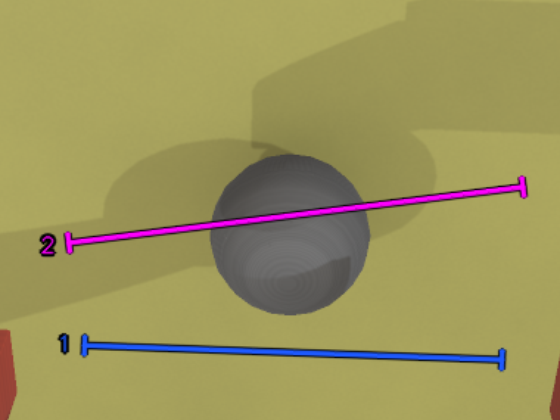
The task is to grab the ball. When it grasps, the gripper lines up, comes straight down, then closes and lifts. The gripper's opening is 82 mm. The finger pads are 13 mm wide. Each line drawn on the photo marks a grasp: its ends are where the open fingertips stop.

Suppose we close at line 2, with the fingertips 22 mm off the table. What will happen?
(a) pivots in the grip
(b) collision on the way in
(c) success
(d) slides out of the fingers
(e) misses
d
